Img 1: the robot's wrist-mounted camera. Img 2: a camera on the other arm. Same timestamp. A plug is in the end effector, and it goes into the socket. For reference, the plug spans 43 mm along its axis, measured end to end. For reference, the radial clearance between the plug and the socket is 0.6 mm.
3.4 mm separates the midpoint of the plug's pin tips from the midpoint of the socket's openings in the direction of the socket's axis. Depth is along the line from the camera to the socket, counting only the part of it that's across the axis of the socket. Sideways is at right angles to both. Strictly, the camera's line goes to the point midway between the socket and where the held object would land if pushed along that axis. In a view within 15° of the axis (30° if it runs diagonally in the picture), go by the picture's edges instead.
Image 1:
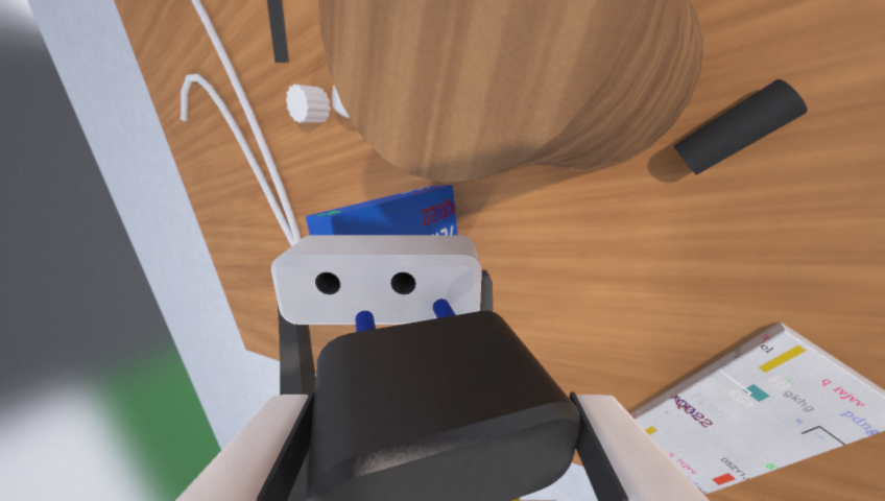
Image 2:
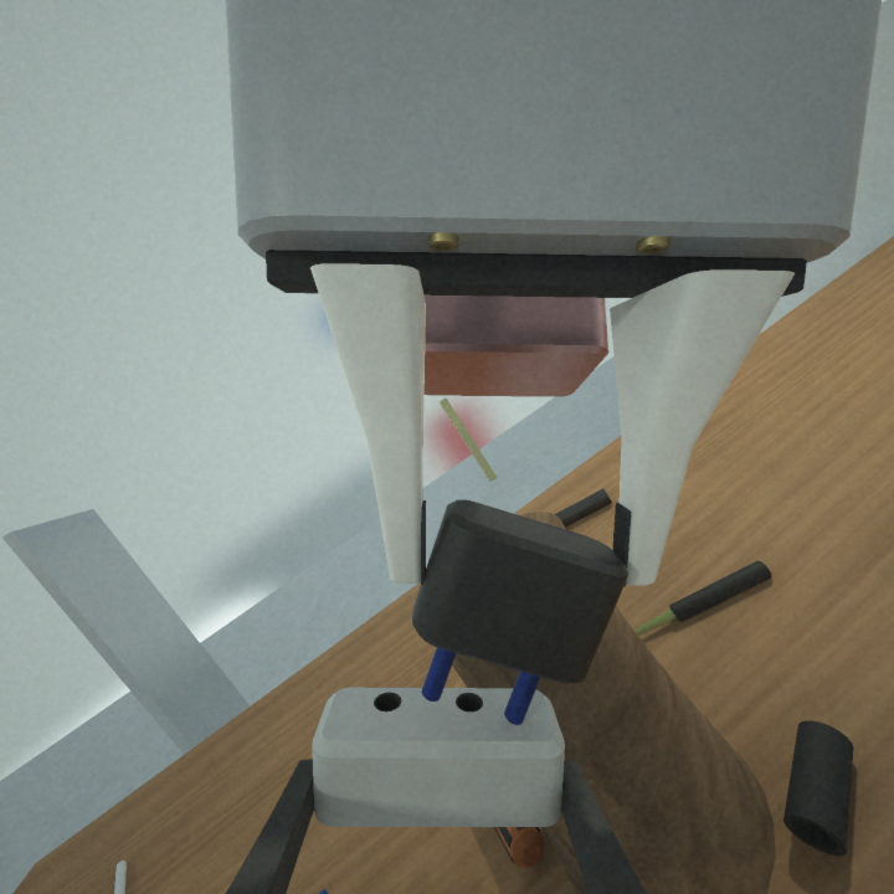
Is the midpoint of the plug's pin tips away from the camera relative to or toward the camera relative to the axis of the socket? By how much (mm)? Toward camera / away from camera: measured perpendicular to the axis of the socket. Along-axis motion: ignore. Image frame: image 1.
away, 2 mm

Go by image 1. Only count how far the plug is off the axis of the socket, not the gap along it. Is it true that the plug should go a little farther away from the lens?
No

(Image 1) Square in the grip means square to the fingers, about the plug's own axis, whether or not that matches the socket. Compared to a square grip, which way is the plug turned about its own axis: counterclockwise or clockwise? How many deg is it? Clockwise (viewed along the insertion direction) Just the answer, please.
0 degrees

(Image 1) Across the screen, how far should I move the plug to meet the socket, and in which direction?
11 mm to the left

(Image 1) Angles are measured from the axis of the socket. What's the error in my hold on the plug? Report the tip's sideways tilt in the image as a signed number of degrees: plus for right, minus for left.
-17°

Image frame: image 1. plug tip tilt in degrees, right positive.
-17
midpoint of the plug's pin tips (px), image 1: (403, 311)
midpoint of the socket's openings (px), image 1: (365, 283)
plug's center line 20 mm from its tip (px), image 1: (422, 366)
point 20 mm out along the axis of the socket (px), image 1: (342, 329)
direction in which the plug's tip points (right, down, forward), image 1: [-0.29, -0.36, 0.88]
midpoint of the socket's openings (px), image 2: (428, 701)
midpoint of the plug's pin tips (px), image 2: (471, 707)
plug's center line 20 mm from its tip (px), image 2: (501, 627)
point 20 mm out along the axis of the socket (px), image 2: (429, 621)
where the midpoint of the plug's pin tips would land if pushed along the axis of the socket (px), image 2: (471, 721)
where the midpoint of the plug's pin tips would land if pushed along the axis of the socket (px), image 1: (404, 304)
